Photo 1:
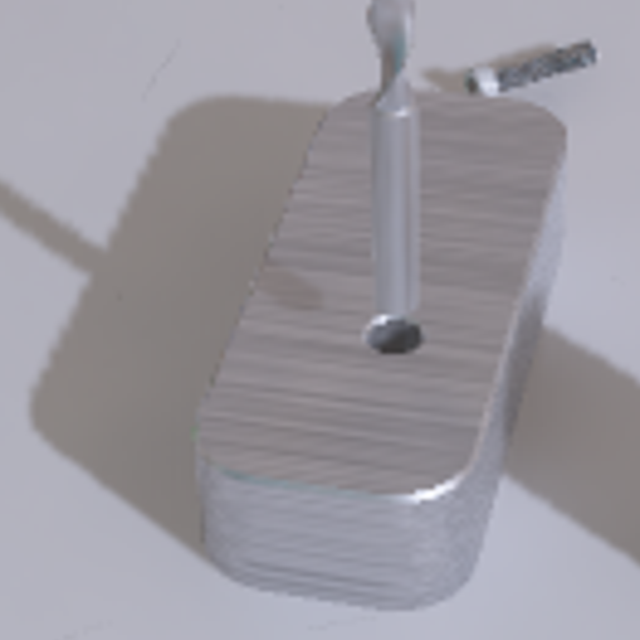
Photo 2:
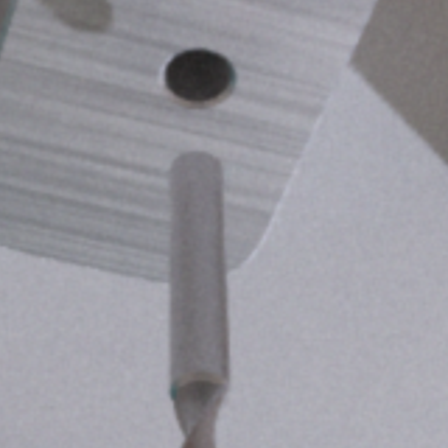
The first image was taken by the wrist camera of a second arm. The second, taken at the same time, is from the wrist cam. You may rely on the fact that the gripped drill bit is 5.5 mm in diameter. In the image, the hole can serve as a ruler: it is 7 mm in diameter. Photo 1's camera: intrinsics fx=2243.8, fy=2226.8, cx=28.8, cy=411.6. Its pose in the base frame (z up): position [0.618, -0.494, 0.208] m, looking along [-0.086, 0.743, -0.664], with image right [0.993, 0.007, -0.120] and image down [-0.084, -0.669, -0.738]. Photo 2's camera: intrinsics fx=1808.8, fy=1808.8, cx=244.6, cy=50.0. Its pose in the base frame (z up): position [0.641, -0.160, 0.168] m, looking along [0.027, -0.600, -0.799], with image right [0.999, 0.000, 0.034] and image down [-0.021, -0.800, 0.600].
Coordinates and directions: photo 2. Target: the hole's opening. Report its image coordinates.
(197, 78)
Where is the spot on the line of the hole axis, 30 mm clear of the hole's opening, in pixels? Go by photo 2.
(201, 282)
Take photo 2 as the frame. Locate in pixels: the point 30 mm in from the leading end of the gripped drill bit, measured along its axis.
(200, 390)
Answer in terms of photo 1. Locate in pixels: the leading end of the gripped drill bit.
(396, 306)
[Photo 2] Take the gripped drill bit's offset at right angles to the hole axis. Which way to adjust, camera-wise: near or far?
Near.
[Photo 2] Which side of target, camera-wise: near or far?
Far.
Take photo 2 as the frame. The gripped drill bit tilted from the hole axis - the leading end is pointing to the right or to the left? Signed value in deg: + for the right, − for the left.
0.0
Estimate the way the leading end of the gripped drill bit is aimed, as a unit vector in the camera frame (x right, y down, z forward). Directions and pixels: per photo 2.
[-0.03, -0.60, 0.80]
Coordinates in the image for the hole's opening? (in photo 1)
(394, 334)
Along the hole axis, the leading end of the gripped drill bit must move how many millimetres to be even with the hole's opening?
8.6 mm
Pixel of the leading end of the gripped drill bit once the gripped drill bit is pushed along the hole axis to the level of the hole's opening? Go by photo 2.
(195, 114)
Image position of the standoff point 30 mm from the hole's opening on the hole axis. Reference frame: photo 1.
(391, 142)
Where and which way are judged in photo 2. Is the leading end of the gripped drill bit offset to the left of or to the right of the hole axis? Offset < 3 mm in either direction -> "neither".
neither
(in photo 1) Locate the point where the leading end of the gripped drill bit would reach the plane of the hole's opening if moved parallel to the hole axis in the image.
(396, 358)
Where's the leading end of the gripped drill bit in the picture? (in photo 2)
(196, 168)
